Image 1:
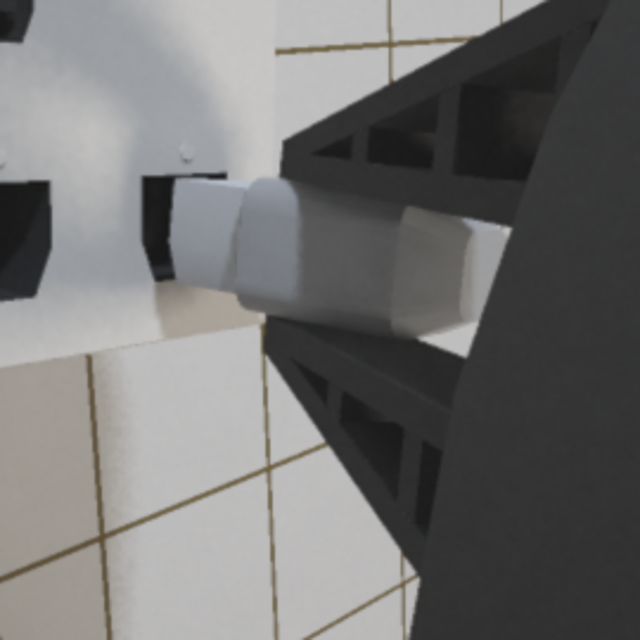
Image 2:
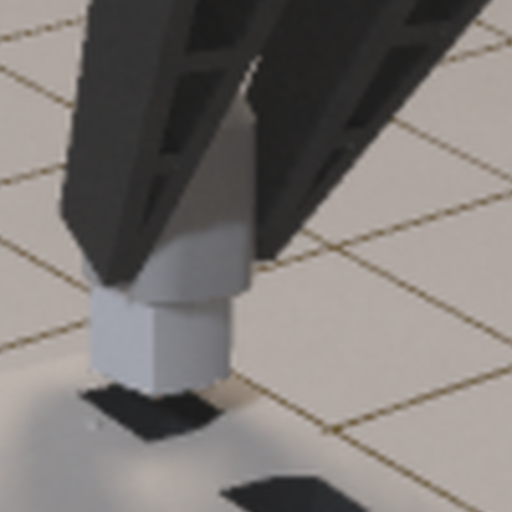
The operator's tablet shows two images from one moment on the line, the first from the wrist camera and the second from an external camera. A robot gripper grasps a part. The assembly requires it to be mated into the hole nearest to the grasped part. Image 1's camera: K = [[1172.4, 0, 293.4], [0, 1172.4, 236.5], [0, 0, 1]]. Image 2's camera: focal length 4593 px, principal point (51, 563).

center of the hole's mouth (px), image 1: (185, 226)
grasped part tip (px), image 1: (203, 230)
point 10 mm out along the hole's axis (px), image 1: (239, 234)
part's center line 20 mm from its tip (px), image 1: (343, 252)
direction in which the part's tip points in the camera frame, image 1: [-0.84, -0.13, 0.53]
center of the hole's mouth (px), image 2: (155, 407)
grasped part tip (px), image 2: (164, 376)
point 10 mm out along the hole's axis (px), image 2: (164, 330)
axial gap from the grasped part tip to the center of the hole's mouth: 4.4 mm
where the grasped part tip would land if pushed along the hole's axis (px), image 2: (160, 410)
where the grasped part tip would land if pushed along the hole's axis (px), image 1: (179, 226)
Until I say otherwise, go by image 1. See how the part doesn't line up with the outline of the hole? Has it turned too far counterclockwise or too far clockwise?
clockwise
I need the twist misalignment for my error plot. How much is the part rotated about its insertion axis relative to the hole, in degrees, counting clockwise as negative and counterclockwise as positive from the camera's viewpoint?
-4°
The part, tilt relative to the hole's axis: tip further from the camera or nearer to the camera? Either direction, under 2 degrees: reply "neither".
nearer
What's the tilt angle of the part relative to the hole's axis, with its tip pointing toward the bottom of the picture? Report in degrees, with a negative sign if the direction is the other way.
-1
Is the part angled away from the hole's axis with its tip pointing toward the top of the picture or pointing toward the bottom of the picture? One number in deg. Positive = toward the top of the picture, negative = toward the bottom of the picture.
1
